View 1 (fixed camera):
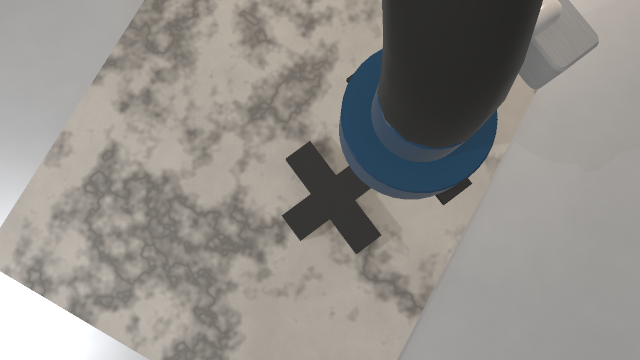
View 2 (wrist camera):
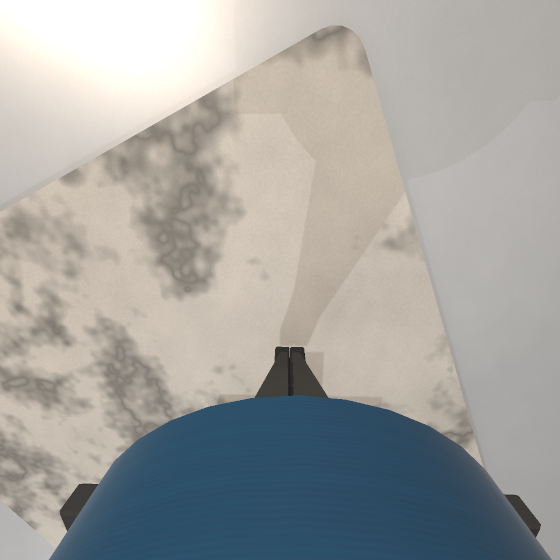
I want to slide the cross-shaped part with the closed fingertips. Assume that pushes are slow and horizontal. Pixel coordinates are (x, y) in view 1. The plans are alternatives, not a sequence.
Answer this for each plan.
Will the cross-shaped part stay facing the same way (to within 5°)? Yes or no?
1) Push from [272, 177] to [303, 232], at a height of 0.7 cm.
No
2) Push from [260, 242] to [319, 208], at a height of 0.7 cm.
Yes
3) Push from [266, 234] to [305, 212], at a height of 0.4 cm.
Yes
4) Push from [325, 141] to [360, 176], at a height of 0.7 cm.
No
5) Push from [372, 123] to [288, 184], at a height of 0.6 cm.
No
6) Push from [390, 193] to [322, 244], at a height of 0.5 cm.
No
